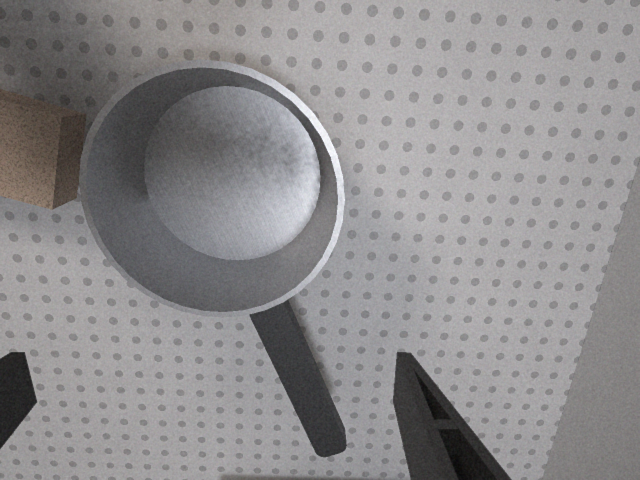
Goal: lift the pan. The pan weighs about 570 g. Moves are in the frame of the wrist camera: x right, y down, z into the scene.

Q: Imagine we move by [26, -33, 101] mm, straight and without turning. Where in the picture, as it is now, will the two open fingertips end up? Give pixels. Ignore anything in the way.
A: [213, 250] and [410, 251]

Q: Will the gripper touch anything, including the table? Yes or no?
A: No

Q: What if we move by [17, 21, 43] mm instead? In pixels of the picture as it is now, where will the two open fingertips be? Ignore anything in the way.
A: [151, 398] and [419, 397]

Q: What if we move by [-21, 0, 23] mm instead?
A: [13, 355] and [319, 355]

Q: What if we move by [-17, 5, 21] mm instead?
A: [23, 371] and [332, 371]

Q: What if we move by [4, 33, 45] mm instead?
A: [121, 427] and [385, 426]

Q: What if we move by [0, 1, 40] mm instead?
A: [103, 344] and [376, 344]
